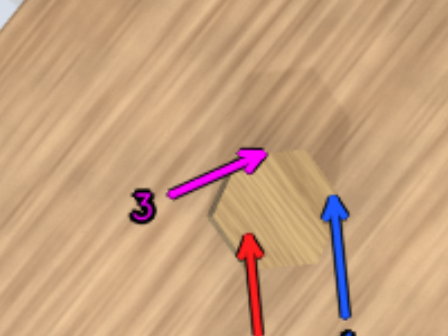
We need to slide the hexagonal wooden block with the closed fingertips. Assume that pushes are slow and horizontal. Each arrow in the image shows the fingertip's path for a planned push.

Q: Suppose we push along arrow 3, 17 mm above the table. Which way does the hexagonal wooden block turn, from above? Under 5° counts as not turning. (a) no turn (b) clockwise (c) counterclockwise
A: b
